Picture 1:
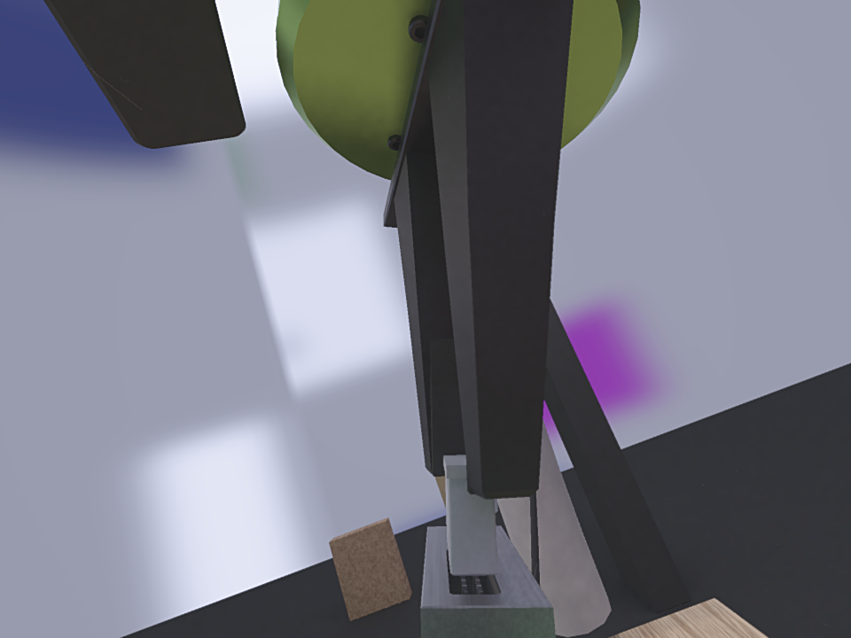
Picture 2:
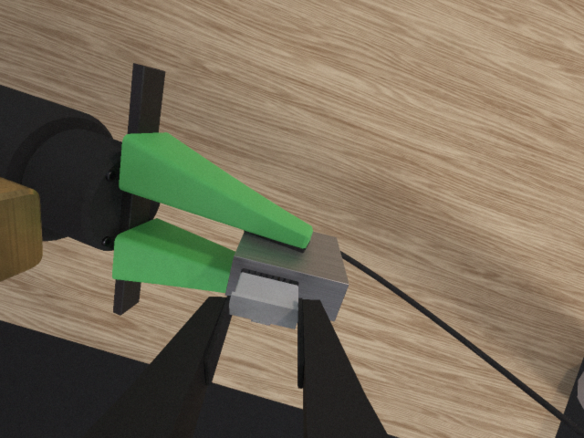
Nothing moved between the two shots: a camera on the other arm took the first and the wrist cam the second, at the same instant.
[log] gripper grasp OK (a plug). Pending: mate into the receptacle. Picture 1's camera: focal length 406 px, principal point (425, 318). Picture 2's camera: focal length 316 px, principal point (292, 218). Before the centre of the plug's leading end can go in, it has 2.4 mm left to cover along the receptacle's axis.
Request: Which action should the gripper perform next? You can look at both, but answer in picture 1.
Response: It's lined up and straight, so guide it straight in.
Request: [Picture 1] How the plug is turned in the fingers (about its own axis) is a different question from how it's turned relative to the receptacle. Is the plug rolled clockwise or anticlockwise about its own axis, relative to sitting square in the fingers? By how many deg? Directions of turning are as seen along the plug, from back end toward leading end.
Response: 14° clockwise
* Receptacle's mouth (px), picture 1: (469, 568)
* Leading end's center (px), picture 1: (469, 553)
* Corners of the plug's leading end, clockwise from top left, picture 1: (446, 537), (482, 536), (499, 575), (450, 576)
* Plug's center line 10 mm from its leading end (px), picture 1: (466, 494)
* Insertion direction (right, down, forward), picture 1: [0.02, 0.97, -0.25]
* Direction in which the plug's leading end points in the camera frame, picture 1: [0.02, 0.97, -0.26]
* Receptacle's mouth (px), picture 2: (268, 283)
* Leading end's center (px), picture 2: (267, 286)
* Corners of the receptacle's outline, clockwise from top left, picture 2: (241, 267), (299, 281), (294, 298), (237, 284)
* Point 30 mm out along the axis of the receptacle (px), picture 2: (259, 335)
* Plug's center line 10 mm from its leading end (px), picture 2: (265, 301)
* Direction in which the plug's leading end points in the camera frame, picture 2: [0.02, -0.35, 0.94]
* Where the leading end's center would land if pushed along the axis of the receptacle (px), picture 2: (268, 283)
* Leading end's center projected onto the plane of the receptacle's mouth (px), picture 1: (469, 568)
